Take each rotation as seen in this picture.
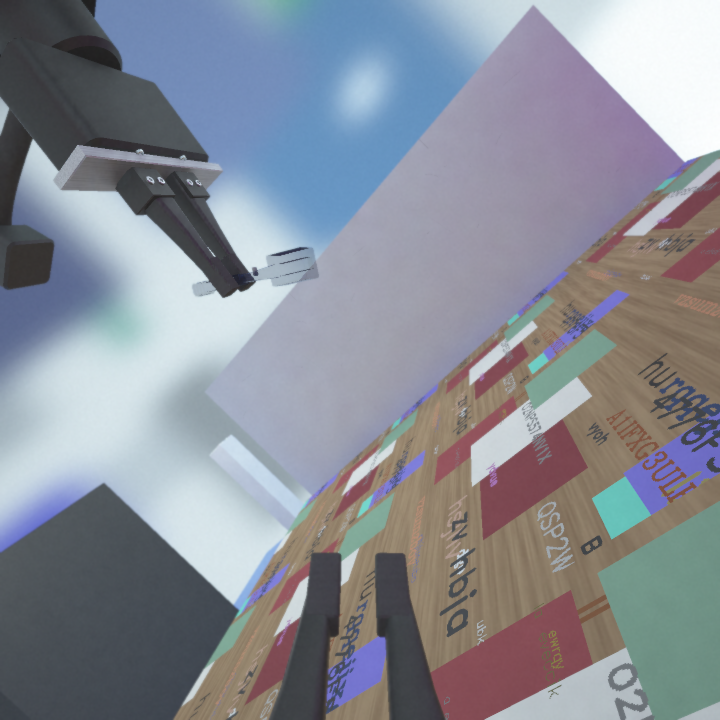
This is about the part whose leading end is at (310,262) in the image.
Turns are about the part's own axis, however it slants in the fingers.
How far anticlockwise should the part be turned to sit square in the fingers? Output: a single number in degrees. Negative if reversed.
+7
